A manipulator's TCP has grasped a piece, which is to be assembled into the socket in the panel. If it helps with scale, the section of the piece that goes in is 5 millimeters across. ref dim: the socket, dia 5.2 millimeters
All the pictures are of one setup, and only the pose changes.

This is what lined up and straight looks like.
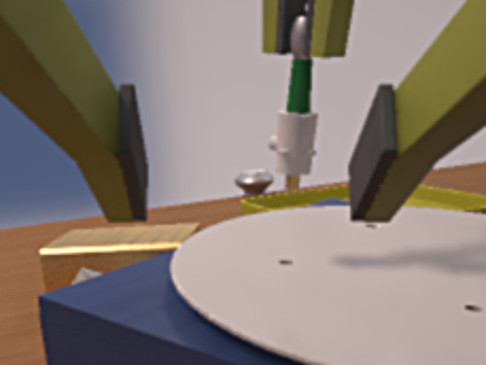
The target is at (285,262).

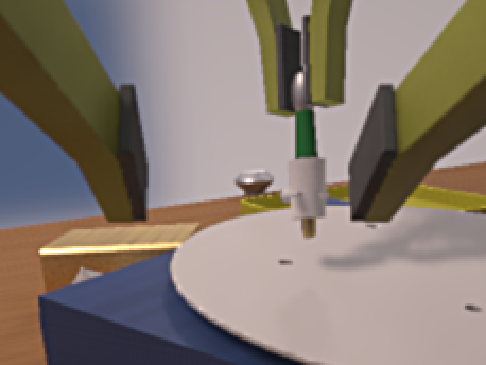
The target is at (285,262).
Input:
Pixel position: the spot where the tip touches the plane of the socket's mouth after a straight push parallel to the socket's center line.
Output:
(306,266)
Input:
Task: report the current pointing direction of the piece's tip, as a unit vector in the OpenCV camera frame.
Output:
[0.05, 0.99, 0.12]

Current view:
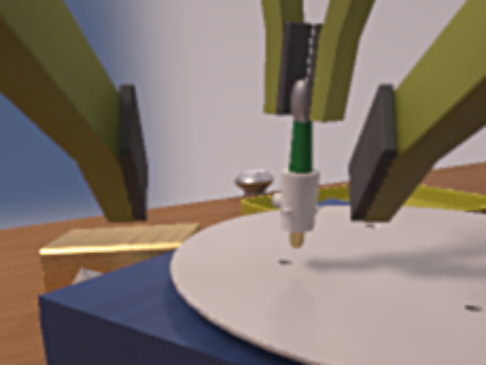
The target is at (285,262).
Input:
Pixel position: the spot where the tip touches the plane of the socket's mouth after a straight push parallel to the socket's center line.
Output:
(294,265)
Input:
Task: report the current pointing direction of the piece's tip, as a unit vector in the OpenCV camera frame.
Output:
[0.00, 0.89, 0.45]

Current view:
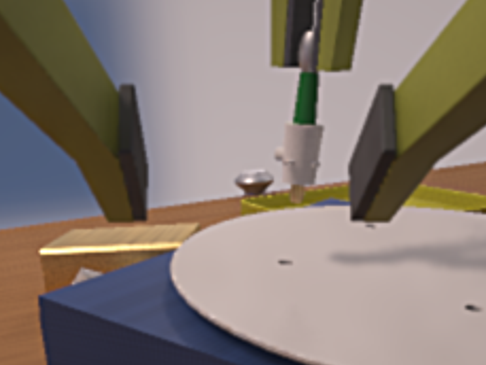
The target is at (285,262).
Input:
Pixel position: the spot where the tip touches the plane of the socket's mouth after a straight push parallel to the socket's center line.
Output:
(291,259)
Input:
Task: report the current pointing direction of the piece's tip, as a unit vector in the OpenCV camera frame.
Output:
[-0.06, 0.92, 0.40]

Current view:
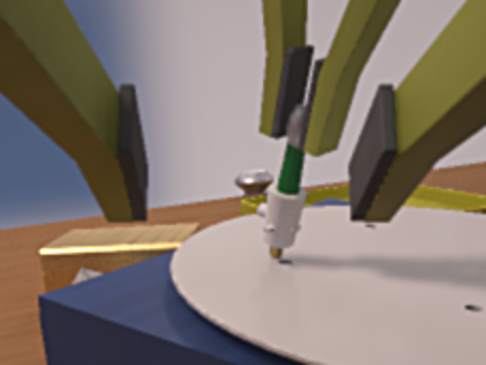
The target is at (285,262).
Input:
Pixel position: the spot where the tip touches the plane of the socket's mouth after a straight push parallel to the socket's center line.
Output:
(274,258)
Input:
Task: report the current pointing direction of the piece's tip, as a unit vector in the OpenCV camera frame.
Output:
[-0.12, 0.77, 0.62]

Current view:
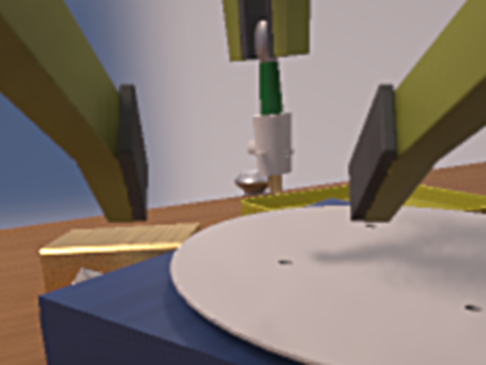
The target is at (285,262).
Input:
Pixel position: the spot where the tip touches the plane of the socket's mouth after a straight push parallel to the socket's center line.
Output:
(271,259)
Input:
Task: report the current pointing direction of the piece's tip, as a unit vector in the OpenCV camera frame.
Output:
[0.09, 0.92, 0.37]

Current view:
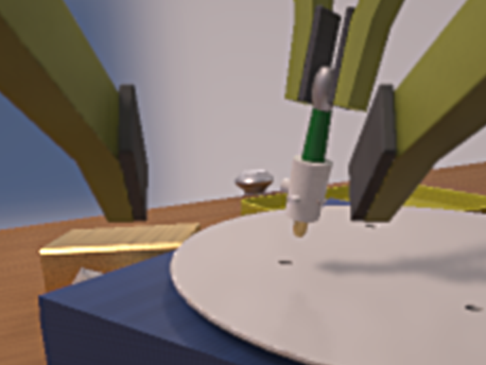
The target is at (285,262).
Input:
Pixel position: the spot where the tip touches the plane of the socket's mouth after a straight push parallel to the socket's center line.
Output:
(296,266)
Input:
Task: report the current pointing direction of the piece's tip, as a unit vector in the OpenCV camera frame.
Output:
[-0.12, 0.86, 0.50]

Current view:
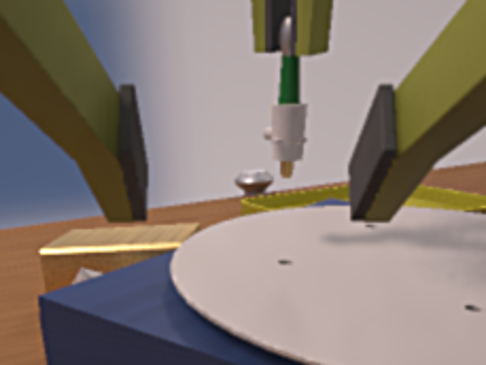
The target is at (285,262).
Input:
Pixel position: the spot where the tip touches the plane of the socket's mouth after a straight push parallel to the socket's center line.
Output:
(281,240)
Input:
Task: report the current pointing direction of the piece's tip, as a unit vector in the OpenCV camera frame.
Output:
[0.01, 0.91, 0.41]
